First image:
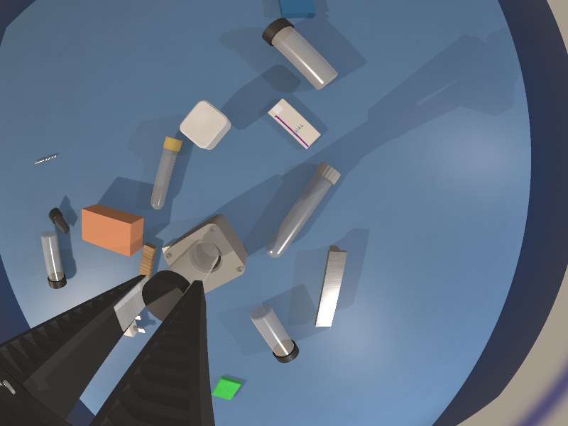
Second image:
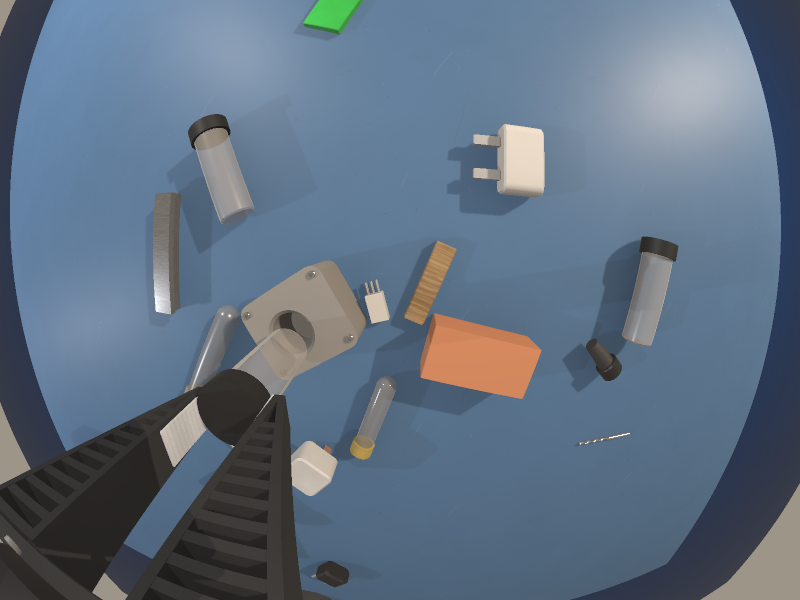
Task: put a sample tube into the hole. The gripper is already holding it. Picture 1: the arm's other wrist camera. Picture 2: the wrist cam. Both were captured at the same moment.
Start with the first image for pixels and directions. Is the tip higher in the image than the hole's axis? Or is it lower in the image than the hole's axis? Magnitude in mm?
higher, 6.6 mm

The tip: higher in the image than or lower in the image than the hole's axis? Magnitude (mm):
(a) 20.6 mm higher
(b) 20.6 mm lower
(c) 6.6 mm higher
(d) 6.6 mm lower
c

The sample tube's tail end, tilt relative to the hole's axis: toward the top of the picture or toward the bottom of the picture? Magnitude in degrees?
0 deg

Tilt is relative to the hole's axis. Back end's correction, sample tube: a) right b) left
a

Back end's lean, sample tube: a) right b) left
b
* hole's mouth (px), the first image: (205,257)
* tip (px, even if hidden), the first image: (204,253)
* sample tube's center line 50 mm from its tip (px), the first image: (181,281)
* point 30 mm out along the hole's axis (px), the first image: (196,273)
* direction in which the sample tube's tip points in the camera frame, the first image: [-0.01, -0.21, 0.98]
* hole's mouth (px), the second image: (291,334)
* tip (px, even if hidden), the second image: (286,348)
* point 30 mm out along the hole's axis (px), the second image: (270,352)
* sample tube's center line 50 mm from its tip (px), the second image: (253,386)
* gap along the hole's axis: 6.2 mm
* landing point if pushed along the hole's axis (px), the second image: (290,345)
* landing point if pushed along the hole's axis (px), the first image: (206,250)

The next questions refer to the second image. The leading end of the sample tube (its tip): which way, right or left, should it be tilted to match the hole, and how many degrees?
Right, 4°

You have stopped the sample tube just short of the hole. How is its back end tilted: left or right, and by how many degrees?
Right, 4°
